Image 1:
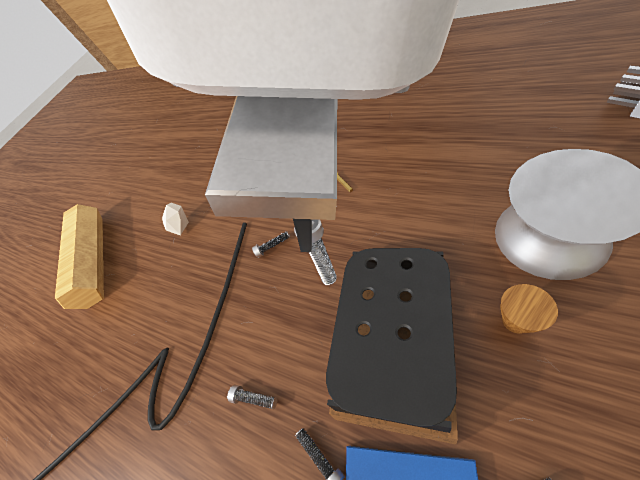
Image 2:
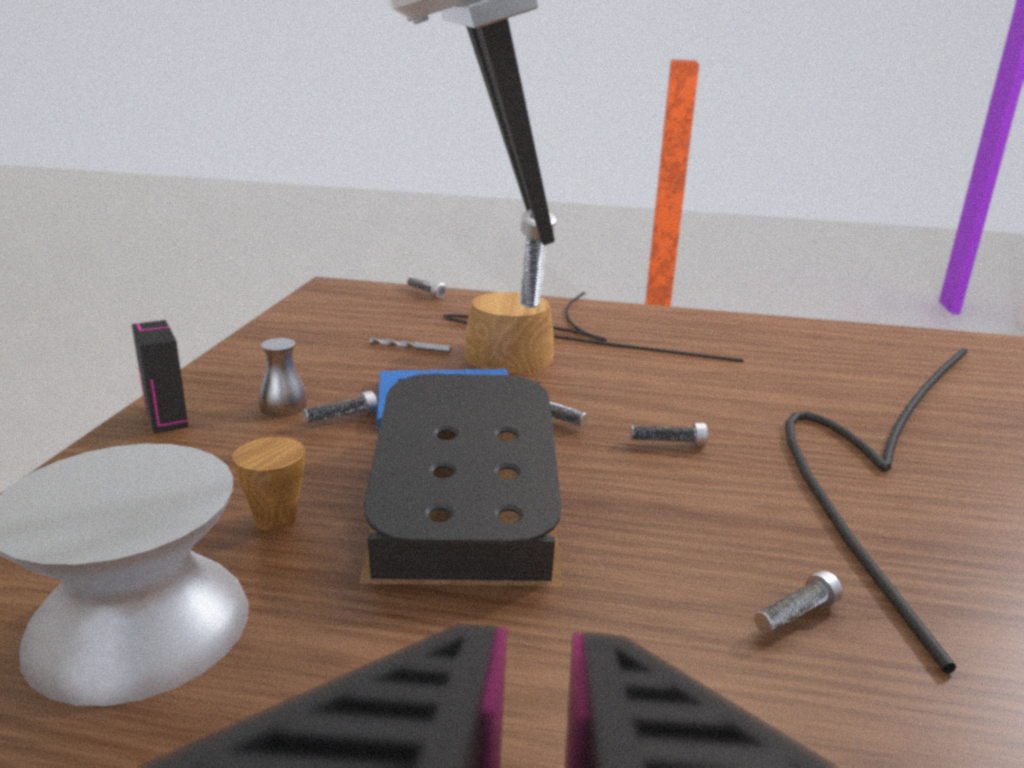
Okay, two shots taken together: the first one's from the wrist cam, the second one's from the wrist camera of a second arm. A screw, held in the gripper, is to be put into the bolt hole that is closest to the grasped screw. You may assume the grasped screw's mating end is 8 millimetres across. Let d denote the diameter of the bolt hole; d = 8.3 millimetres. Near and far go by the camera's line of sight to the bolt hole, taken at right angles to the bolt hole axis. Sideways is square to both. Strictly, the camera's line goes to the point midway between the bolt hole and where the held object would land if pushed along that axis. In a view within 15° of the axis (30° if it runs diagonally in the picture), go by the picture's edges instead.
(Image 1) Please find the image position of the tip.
(329, 279)
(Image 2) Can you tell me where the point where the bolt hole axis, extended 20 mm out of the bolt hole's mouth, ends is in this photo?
(508, 394)
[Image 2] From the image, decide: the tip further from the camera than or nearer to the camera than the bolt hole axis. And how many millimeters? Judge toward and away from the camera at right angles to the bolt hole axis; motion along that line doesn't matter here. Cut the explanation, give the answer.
Nearer, 0.3 mm
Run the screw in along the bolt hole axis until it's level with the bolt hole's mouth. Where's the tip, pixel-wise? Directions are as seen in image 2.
(522, 435)
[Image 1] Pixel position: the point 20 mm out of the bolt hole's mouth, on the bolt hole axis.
(357, 316)
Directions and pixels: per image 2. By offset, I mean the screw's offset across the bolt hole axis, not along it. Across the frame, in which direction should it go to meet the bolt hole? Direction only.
left
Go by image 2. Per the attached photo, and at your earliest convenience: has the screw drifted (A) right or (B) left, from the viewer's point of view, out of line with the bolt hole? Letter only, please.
A
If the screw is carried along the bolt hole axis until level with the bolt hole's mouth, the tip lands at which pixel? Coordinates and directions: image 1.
(353, 326)
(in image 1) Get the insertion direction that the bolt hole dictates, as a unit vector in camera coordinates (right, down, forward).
[0.28, 0.61, 0.74]
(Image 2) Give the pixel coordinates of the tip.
(529, 302)
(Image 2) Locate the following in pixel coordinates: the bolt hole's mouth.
(506, 433)
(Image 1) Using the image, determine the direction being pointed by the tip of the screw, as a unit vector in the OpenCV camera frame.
[0.28, 0.72, 0.64]
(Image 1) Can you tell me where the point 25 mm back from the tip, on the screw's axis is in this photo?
(315, 245)
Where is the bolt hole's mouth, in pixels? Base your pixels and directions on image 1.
(363, 328)
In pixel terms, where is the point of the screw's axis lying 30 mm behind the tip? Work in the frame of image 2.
(536, 235)
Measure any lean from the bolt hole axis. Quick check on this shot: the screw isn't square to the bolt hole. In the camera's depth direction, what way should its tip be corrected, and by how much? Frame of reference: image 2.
Toward the camera, 8°
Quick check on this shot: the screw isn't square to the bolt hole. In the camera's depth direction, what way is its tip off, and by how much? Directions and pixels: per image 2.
Away from the camera, 8°
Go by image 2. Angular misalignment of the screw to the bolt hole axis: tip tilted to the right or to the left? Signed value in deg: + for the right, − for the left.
-2
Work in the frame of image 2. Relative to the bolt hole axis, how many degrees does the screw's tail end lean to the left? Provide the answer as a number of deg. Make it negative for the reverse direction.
-2
